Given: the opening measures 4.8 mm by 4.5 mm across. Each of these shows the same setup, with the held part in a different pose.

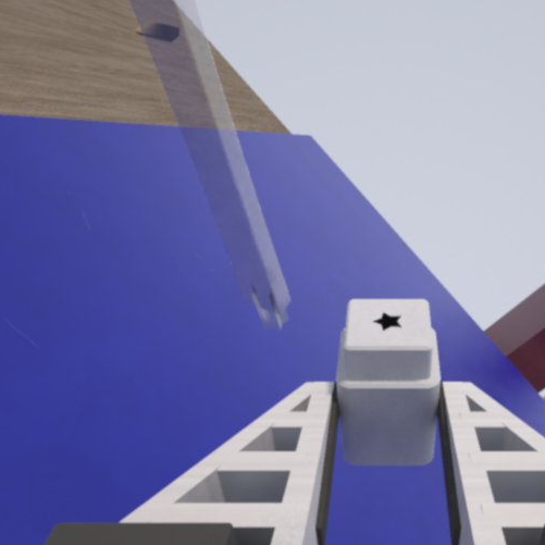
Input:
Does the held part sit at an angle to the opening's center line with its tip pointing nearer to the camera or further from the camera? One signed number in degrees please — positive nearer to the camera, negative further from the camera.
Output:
-17
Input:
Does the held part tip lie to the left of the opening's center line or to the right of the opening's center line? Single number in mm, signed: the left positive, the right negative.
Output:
16.7

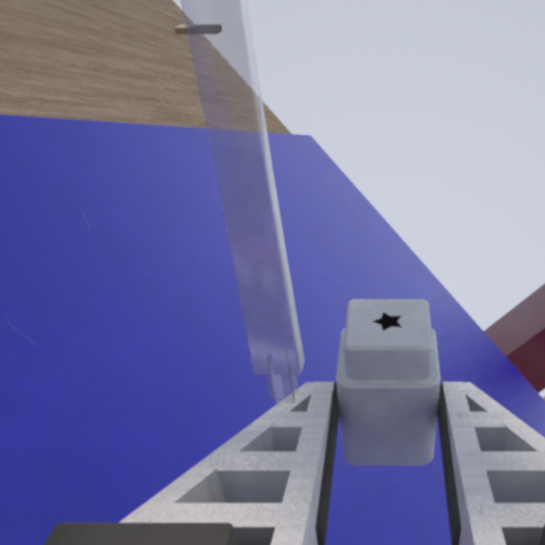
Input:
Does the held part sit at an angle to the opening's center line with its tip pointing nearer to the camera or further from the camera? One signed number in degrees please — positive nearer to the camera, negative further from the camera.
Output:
2
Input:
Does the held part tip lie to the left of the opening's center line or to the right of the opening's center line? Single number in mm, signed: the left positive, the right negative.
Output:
15.1
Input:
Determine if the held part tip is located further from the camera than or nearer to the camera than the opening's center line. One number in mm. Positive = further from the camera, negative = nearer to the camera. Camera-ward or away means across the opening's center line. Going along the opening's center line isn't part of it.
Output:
-14.8

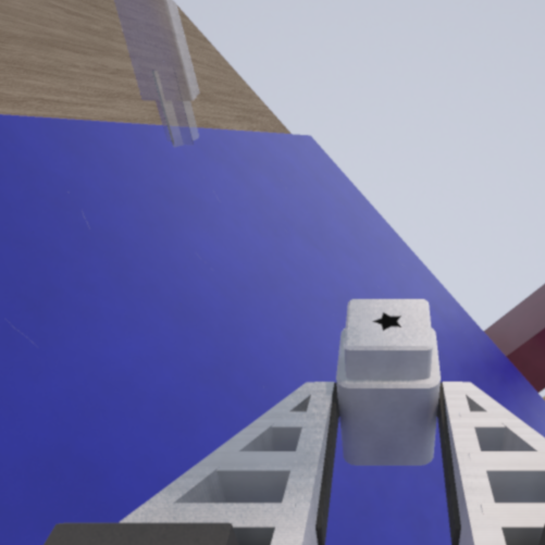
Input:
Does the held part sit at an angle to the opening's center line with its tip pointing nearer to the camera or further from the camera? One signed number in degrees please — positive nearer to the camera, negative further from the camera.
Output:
-4
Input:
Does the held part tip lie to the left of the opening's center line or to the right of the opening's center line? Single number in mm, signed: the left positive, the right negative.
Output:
24.0
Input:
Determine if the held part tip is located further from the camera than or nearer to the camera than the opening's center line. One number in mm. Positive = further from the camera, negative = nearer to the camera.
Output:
6.2

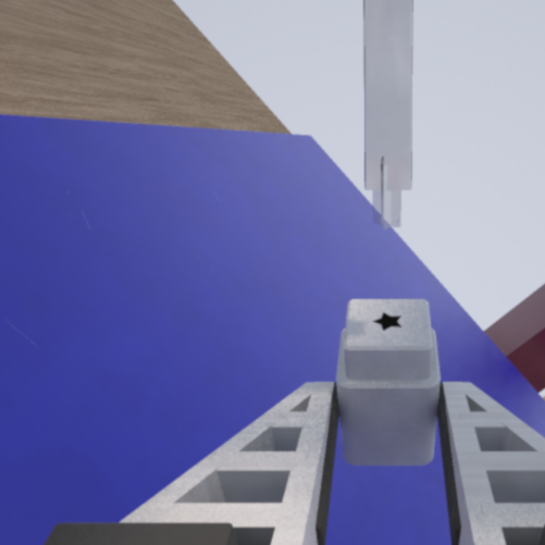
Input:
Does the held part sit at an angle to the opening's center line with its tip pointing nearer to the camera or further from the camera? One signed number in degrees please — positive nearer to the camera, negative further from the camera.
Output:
0
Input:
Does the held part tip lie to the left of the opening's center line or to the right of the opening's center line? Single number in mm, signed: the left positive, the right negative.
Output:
0.0
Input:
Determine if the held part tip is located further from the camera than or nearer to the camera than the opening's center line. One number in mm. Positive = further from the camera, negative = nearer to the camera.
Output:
0.0

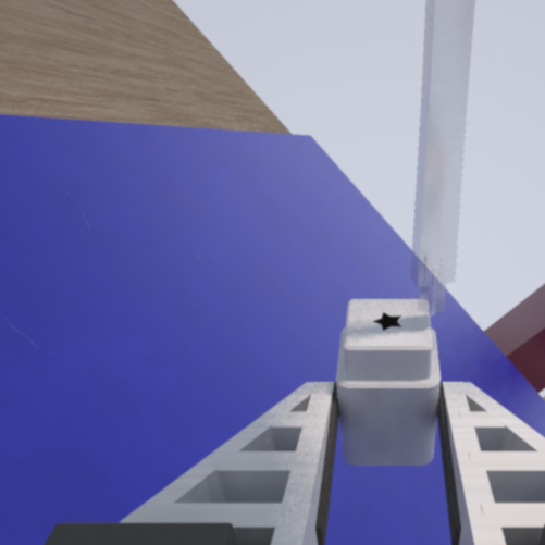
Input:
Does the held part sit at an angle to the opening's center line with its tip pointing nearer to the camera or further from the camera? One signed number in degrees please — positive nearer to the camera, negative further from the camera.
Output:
0
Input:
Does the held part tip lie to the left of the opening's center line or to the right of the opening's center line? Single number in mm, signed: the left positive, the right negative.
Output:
-6.3

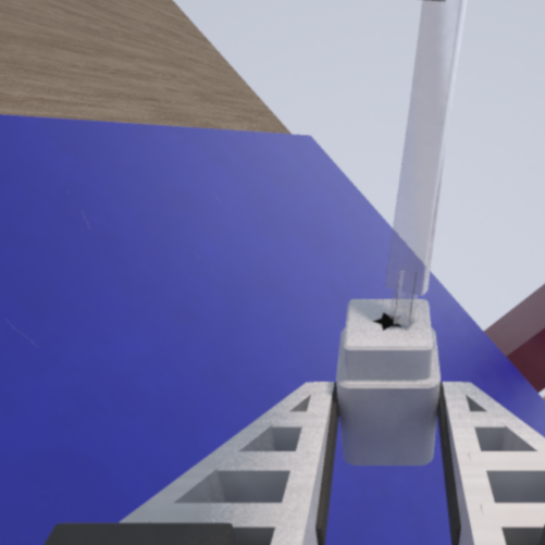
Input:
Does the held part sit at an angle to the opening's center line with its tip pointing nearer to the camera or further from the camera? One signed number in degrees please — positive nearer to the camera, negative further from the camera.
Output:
13
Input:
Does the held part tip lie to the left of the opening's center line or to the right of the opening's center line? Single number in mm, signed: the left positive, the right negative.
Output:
-2.0
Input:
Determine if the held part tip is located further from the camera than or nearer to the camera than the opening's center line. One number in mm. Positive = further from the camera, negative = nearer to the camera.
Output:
-0.6

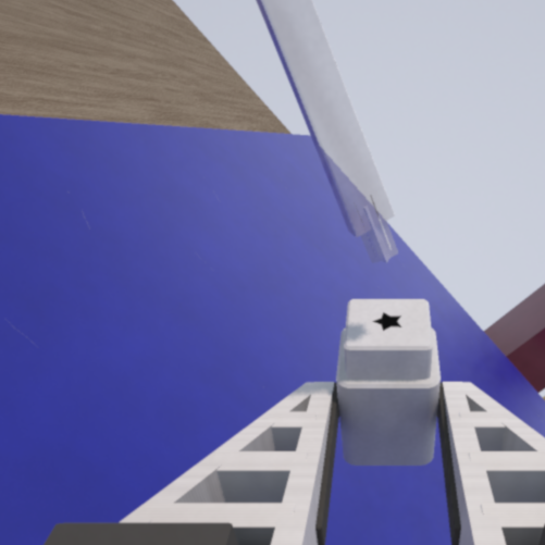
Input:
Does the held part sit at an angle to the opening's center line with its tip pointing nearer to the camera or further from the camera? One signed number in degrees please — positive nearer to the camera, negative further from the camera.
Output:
-1
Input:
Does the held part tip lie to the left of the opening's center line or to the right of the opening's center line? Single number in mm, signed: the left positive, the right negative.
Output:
0.5
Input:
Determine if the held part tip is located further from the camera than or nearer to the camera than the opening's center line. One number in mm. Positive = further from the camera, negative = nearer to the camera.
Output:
-1.6

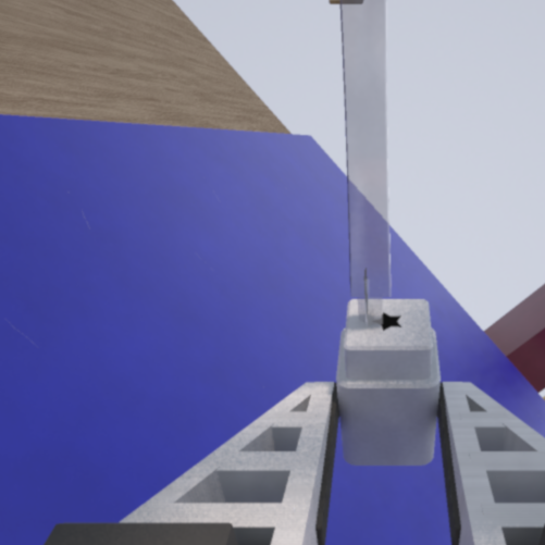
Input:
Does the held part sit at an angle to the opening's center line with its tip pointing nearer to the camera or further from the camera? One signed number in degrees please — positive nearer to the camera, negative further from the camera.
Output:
0
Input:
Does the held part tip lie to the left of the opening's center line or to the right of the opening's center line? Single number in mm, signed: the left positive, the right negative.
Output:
2.5
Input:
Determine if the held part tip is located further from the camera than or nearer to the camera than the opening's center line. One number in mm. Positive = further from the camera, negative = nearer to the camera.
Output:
0.2
